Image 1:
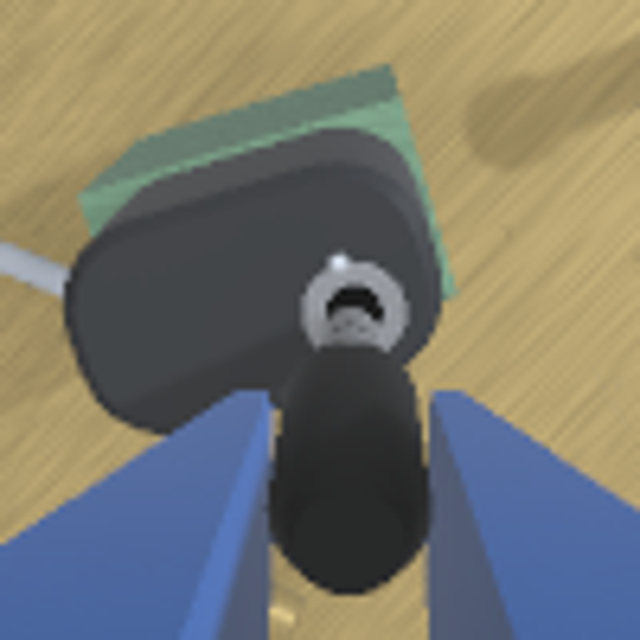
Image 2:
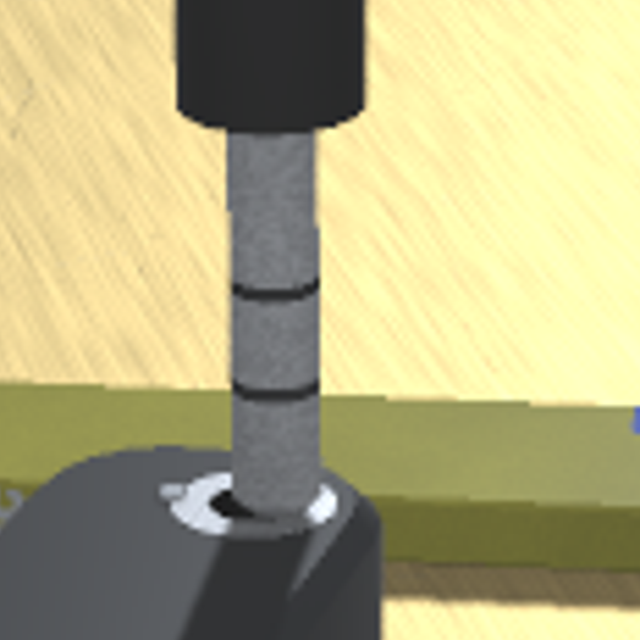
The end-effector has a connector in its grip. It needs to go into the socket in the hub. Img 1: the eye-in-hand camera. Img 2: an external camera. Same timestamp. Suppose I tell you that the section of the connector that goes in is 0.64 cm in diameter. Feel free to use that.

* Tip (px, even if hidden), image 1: (350, 332)
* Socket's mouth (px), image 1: (354, 312)
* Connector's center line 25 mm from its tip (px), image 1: (350, 392)
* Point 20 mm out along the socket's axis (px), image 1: (353, 355)
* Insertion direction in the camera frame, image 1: [0.02, -0.34, 0.94]
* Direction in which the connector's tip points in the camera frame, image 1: [0.02, -0.35, 0.94]
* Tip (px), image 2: (277, 505)
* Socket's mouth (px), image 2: (254, 503)
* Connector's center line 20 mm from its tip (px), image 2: (273, 239)
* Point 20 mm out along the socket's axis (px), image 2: (248, 239)
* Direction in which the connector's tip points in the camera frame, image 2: [0.03, 0.94, 0.33]
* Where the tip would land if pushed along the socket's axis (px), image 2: (277, 512)
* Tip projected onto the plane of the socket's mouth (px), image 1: (350, 331)

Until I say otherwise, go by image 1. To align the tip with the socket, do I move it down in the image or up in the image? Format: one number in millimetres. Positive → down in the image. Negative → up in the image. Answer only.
-2.3

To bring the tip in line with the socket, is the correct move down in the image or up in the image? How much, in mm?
Up, 2.3 mm
